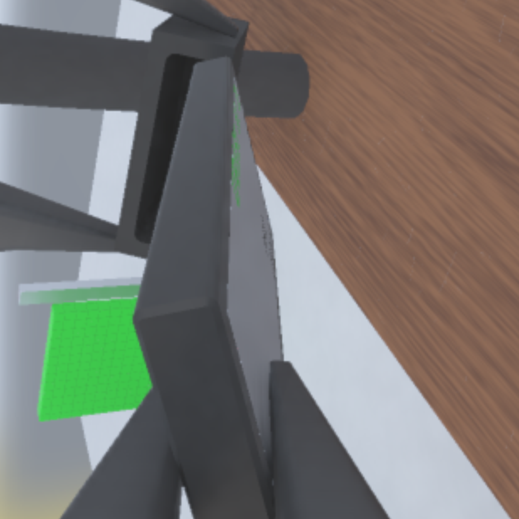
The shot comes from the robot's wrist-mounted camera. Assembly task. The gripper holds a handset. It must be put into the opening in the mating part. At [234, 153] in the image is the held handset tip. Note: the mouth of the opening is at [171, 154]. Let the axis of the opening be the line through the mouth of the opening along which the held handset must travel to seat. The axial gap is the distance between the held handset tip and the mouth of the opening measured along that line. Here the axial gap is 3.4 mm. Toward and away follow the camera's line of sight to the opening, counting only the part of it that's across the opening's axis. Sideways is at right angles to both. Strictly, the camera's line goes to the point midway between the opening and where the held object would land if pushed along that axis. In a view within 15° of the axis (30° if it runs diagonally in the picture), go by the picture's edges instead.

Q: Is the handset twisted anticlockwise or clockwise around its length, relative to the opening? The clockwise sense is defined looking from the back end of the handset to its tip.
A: Anticlockwise

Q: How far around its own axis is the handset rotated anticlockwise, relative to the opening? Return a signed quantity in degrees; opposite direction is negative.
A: 24

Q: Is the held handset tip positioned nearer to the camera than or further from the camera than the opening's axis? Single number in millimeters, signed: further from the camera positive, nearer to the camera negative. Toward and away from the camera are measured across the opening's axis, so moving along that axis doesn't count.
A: -9.1

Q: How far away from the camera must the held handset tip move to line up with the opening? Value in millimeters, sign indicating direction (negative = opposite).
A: 9.1

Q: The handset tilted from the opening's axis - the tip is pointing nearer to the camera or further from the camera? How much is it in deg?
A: 0°

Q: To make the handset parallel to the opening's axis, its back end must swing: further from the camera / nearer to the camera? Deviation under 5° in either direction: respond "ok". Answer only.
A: ok

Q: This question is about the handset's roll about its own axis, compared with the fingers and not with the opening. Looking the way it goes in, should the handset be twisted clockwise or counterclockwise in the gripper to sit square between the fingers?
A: It should be twisted clockwise in the gripper.

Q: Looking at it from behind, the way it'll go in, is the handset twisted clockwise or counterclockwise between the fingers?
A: counterclockwise
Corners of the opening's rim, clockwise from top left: [167, 51], [213, 61], [175, 250], [132, 240]
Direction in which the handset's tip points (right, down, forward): [0.01, -0.29, 0.96]
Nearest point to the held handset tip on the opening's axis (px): [169, 158]
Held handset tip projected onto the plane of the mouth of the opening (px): [236, 149]
